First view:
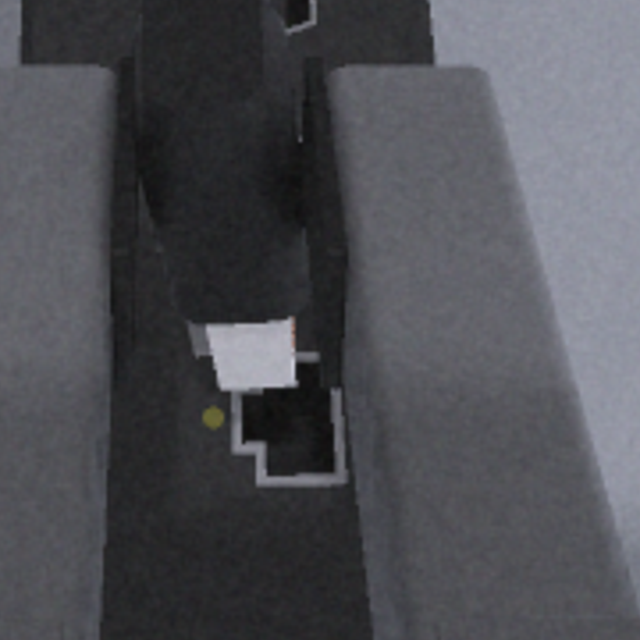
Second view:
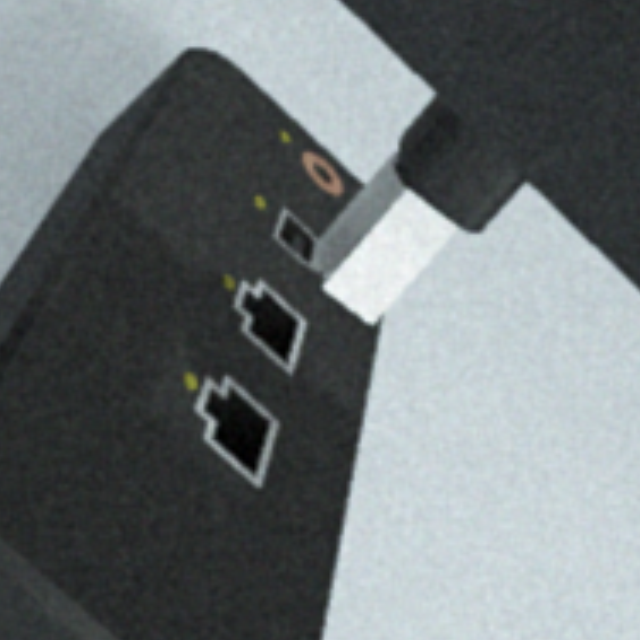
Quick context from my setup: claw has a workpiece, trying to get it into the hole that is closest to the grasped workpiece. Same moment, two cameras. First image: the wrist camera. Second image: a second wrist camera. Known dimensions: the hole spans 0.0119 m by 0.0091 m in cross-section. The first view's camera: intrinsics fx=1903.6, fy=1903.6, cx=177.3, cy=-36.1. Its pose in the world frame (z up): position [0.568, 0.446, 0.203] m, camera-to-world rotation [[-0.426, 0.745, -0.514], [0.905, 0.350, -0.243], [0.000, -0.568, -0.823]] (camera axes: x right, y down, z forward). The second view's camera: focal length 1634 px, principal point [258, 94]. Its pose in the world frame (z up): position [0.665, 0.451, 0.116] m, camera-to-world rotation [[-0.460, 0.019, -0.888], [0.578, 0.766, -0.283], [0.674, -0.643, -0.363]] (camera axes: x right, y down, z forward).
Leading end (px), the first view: [257, 328]
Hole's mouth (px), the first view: [298, 417]
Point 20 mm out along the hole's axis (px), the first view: [309, 335]
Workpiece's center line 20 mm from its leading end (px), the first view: [235, 214]
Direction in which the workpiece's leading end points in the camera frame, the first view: [0.12, 0.61, 0.78]
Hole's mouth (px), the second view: [242, 430]
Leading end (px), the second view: [350, 285]
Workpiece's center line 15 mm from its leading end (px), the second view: [436, 186]
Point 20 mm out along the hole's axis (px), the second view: [363, 328]
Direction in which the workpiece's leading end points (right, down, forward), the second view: [-0.59, 0.74, 0.32]
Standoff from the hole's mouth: 23 mm
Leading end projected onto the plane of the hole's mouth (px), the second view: [210, 405]
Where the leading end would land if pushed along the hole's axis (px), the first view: [249, 424]

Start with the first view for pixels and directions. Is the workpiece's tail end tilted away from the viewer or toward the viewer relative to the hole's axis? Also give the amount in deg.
3° away

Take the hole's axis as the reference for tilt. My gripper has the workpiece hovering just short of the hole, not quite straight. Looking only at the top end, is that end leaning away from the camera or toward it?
Away from the camera.

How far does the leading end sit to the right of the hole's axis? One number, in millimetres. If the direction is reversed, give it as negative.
-5

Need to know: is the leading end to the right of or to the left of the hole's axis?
Left

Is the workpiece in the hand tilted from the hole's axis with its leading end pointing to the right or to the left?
Right

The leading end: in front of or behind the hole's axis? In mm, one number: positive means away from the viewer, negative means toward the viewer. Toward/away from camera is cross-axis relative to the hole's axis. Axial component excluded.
-1

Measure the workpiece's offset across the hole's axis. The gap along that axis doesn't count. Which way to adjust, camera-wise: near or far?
Far.
